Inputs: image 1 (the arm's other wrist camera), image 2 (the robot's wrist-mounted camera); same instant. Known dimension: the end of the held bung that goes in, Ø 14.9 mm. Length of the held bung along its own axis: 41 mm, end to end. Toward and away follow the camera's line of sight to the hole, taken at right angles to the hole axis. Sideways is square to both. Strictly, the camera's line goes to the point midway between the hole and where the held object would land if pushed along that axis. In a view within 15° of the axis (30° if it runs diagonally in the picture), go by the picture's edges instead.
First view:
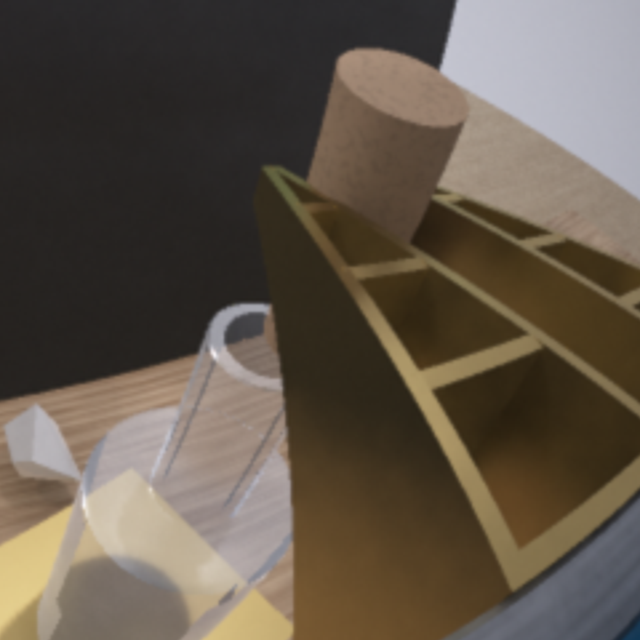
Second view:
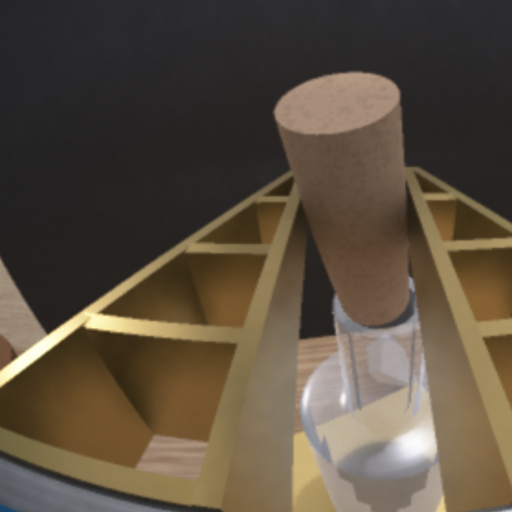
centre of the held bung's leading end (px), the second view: (374, 297)
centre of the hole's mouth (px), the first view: (267, 343)
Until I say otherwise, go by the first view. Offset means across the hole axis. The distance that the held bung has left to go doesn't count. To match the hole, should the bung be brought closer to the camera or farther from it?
Farther
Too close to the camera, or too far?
Too close.
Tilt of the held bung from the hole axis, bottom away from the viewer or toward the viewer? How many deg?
9.5° away
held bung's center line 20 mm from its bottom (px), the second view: (359, 221)
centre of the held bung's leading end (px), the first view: (304, 333)
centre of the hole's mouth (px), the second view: (381, 301)
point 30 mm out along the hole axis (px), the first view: (327, 185)
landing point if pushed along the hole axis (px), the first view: (281, 380)
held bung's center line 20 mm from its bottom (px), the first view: (350, 232)
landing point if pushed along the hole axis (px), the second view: (376, 330)
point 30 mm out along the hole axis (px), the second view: (378, 183)
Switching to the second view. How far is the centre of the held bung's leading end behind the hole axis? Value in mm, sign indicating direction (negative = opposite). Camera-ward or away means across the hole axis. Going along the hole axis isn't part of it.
-8
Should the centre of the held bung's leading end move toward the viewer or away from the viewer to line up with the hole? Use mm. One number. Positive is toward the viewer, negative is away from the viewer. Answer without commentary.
-8
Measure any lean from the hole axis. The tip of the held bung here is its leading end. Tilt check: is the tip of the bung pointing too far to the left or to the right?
right
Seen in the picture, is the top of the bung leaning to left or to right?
left
